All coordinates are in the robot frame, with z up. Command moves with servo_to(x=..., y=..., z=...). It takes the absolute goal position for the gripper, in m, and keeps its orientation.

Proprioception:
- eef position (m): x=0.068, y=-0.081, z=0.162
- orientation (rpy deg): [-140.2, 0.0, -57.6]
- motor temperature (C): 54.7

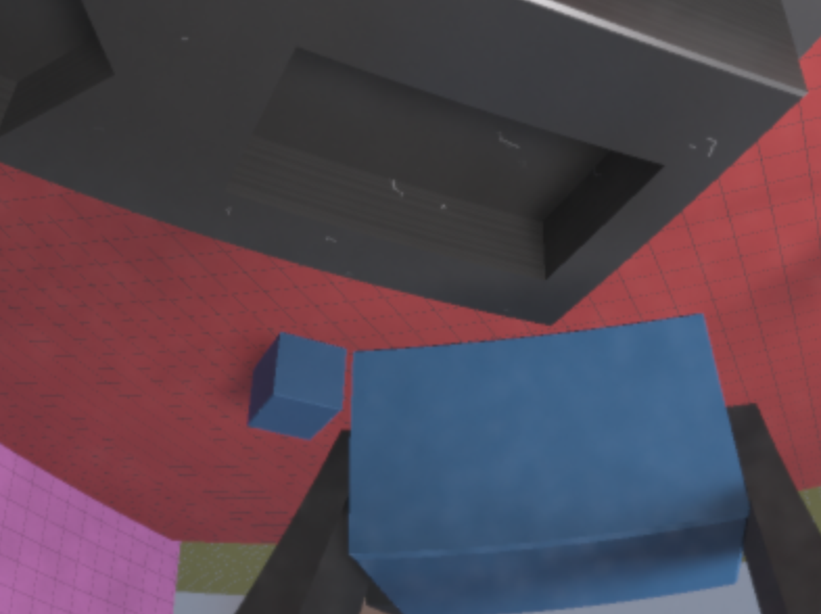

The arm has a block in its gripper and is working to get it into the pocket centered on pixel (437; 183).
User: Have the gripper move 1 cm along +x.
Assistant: servo_to(x=0.078, y=-0.081, z=0.162)
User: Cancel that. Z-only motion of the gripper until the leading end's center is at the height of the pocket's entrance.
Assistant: servo_to(x=0.068, y=-0.081, z=0.142)
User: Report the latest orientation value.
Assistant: [-140.2, 0.0, -57.6]
